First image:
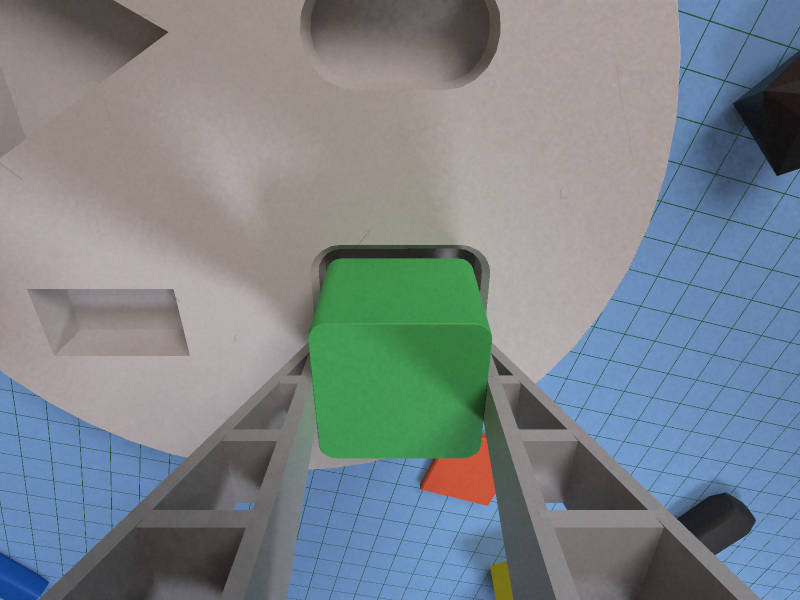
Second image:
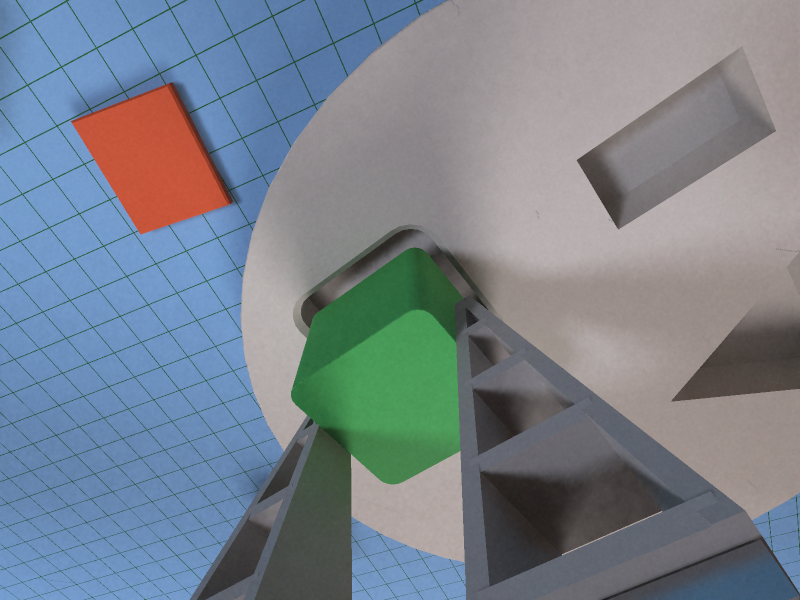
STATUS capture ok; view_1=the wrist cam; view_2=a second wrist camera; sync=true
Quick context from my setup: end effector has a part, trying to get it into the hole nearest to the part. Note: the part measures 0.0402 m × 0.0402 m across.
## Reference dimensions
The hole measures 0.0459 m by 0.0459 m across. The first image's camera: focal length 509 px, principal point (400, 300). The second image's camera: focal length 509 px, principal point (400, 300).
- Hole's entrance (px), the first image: (400, 323)
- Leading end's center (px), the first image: (399, 321)
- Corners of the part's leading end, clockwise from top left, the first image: (325, 258), (474, 258), (465, 376), (334, 376)
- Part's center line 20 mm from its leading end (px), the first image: (399, 362)
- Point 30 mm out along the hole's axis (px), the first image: (400, 389)
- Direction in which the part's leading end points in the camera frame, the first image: [0.00, -0.49, 0.87]
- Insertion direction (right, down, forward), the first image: [0.00, -0.49, 0.87]
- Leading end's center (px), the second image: (403, 330)
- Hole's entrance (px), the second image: (400, 325)
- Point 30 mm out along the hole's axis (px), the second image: (400, 390)
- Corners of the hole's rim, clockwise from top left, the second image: (289, 313), (416, 221), (508, 337), (387, 409)
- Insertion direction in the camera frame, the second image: [0.00, -0.48, 0.87]
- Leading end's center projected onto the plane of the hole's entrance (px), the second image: (403, 328)
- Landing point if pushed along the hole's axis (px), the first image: (399, 319)
